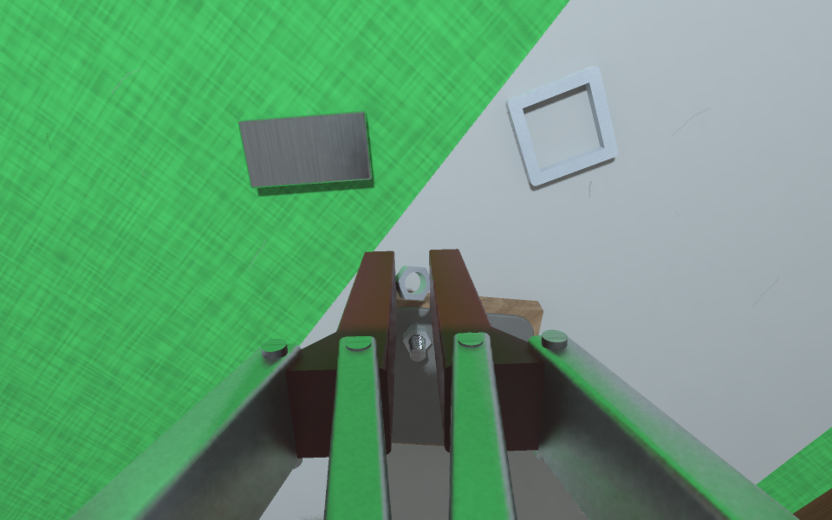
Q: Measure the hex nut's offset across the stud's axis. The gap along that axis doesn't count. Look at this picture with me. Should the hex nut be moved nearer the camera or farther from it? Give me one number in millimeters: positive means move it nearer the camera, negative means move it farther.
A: -39 mm
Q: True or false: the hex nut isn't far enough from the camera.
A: True
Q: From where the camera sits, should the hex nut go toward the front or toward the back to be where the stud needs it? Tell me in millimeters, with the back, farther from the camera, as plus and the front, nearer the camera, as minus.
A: +39 mm
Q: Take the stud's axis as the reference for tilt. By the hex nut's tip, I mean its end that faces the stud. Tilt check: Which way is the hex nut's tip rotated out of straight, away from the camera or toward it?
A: The tip is rotated 19.2° away from the camera.
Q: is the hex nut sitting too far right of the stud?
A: no
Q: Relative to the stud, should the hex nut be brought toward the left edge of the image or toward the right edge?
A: It should be brought toward the right edge.
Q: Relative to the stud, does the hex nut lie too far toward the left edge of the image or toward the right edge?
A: It lies too far toward the left edge.
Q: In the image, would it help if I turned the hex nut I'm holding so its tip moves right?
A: Yes
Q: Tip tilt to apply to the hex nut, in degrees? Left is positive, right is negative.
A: -19.5°
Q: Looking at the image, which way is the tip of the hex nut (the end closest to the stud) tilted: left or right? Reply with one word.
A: left
